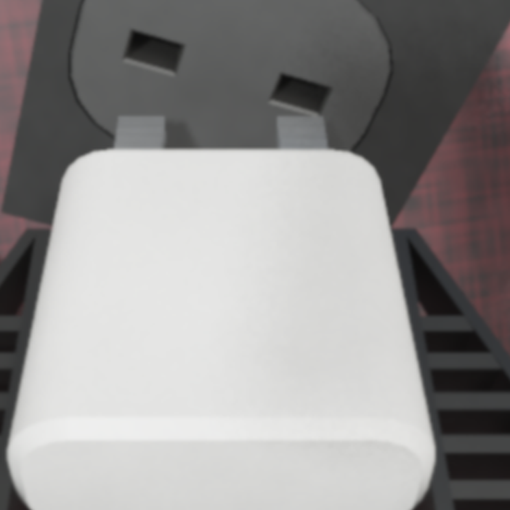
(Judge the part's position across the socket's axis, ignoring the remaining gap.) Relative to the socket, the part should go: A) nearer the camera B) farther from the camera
A

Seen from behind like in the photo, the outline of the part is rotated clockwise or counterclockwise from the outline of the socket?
counterclockwise

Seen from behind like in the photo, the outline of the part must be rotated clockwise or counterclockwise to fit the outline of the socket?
clockwise

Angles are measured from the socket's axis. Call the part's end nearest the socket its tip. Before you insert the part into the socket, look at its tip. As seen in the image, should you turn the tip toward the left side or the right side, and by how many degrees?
The right side, 4 degrees
